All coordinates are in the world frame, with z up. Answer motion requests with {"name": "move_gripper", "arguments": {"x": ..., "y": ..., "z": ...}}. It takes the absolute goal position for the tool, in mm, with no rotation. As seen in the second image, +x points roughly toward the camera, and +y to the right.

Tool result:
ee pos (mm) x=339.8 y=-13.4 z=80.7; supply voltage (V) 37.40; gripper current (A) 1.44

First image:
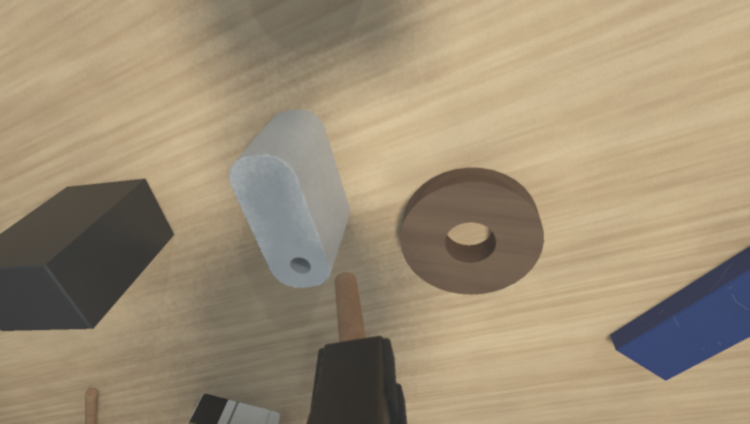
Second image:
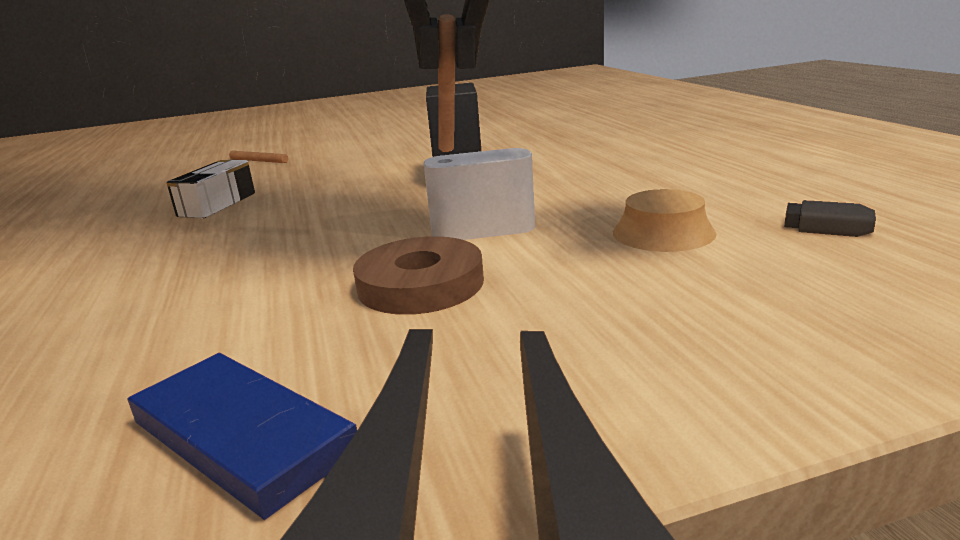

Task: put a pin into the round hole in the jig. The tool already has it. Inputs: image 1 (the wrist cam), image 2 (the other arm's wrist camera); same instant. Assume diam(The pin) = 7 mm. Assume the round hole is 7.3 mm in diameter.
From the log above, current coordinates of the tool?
x=339.8 y=-13.4 z=80.7
